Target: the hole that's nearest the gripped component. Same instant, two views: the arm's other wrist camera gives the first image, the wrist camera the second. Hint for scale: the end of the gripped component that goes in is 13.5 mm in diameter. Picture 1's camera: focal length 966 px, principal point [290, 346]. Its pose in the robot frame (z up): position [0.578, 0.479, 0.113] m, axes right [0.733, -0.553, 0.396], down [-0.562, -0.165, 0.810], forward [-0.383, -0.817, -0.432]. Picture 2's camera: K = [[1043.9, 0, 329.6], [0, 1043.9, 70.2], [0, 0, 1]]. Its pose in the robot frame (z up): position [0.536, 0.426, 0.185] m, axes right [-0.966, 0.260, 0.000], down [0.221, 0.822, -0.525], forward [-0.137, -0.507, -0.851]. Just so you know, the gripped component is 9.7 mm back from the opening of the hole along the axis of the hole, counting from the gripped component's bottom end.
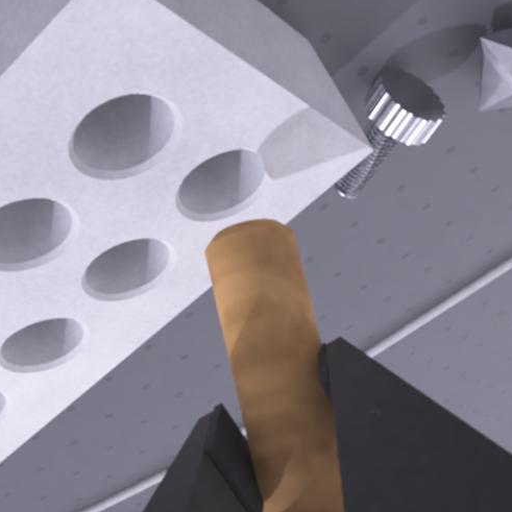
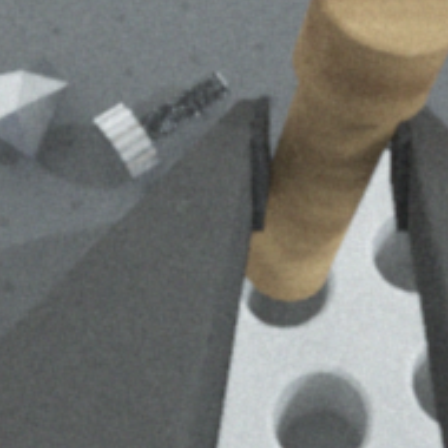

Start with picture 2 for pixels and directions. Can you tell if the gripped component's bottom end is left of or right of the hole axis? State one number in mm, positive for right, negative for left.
-0.3

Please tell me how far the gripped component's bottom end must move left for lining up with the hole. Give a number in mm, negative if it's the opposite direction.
-0.3

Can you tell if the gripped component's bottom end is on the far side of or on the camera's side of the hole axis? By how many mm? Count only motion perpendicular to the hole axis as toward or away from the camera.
Camera's side, 1.1 mm

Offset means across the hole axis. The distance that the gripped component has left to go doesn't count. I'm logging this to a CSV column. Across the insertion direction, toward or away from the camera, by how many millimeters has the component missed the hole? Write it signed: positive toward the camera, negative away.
1.1

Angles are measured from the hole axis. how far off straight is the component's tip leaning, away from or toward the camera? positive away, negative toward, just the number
-10.8°
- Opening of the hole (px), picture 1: [224, 186]
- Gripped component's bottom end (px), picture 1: [246, 231]
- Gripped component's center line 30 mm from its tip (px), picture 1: [294, 429]
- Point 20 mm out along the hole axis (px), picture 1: [276, 289]
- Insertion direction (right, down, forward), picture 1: [-0.40, -0.81, 0.43]
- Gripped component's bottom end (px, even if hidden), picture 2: [281, 267]
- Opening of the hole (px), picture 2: [285, 282]
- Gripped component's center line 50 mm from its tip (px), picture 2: [376, 33]
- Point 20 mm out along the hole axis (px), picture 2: [280, 233]
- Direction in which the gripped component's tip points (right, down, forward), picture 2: [-0.25, 0.68, 0.69]
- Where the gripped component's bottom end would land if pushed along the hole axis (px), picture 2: [284, 289]
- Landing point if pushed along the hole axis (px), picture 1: [222, 183]

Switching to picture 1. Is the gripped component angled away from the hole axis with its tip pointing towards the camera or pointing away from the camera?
Towards
